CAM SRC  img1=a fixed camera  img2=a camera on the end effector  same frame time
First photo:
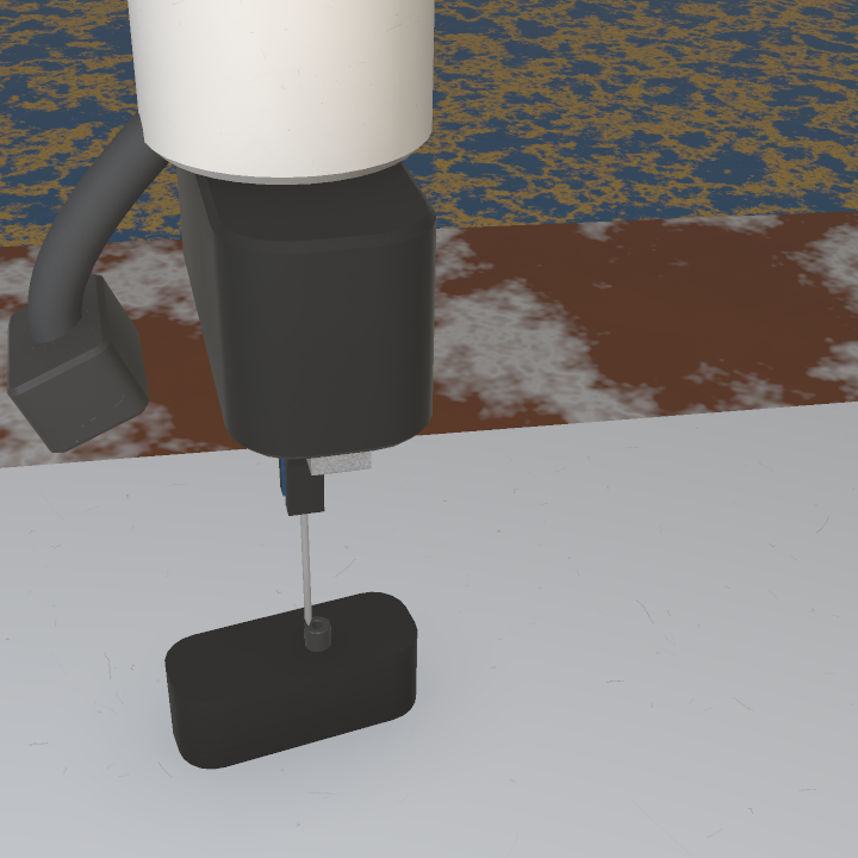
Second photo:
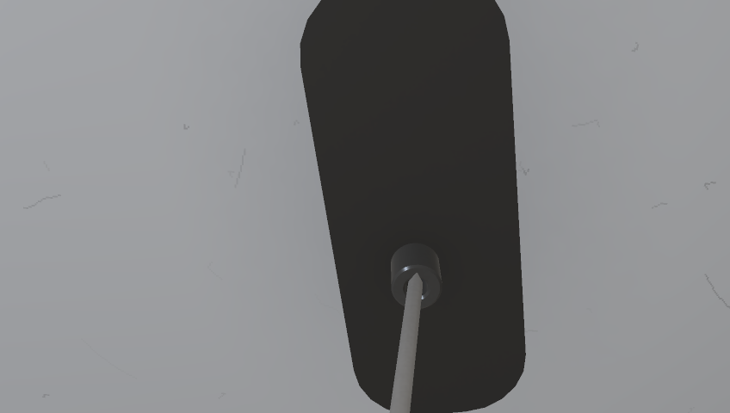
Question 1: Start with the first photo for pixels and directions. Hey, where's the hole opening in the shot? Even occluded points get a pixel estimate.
[317, 624]

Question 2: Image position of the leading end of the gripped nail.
[308, 625]

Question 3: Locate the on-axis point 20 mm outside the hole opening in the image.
[315, 577]

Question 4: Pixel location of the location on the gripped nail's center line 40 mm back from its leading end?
[304, 537]

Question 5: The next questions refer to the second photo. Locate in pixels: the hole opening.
[416, 288]

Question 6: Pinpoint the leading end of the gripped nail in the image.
[416, 273]

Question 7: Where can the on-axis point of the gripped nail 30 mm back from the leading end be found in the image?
[402, 387]

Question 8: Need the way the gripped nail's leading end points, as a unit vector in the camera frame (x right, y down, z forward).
[0.13, -0.38, 0.91]

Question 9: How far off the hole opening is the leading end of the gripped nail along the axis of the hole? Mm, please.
0 mm

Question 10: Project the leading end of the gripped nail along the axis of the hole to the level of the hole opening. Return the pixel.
[416, 273]

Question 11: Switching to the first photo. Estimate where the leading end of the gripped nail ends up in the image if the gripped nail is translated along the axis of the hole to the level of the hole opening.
[308, 625]

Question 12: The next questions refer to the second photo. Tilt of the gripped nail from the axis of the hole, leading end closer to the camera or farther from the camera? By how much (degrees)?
Farther, 1°

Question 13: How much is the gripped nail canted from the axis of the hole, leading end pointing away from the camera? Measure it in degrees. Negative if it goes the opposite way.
1

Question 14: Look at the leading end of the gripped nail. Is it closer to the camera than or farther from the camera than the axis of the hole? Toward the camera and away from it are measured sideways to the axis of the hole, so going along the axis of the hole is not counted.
Closer

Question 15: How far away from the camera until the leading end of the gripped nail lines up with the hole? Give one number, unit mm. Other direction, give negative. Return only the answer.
3

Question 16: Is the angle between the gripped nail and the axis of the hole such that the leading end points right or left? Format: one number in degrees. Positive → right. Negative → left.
5

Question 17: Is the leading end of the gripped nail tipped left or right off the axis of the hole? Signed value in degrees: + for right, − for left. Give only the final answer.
5
